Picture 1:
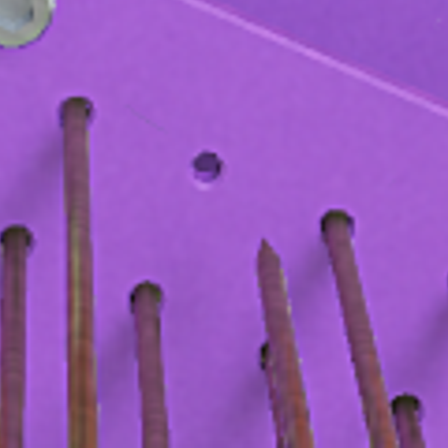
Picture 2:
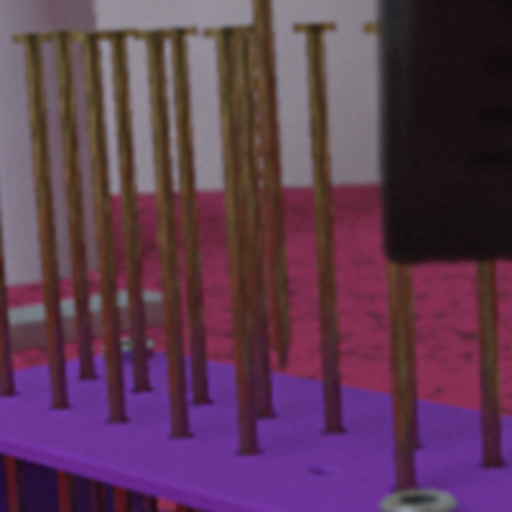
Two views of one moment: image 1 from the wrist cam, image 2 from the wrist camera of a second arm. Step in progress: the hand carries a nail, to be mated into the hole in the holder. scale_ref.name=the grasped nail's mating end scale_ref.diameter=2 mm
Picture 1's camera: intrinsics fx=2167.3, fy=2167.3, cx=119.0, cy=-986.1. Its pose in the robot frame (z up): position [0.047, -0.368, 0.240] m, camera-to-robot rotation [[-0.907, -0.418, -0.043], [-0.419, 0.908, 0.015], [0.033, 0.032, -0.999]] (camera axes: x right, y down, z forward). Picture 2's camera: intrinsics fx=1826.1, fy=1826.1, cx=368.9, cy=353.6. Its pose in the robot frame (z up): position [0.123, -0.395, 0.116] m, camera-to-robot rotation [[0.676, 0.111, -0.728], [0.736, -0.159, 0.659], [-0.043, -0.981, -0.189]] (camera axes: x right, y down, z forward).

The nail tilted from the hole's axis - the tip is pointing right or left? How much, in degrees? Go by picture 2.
Right, 0.3°
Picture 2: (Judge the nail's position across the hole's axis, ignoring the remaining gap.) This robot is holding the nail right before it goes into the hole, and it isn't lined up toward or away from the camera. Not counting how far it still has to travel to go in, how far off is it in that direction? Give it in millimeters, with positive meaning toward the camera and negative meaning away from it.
-1 mm
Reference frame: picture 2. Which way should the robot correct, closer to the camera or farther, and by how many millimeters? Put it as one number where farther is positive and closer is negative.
-1 mm
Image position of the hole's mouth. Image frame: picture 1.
(206, 170)
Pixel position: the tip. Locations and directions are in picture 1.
(264, 239)
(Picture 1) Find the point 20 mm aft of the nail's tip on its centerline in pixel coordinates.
(296, 422)
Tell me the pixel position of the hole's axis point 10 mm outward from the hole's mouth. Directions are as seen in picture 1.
(215, 247)
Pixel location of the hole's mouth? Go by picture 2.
(323, 470)
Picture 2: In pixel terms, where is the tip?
(283, 371)
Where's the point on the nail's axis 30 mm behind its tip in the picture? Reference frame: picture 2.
(264, 51)
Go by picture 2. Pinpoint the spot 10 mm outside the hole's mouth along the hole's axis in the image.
(318, 367)
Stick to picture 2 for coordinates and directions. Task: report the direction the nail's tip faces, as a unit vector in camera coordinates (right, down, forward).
[0.05, 0.98, 0.19]
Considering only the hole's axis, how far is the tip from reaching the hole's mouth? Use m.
0.009 m
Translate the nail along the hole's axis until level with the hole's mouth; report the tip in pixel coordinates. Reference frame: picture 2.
(288, 468)
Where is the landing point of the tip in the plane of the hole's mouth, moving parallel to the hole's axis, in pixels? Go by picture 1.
(252, 168)
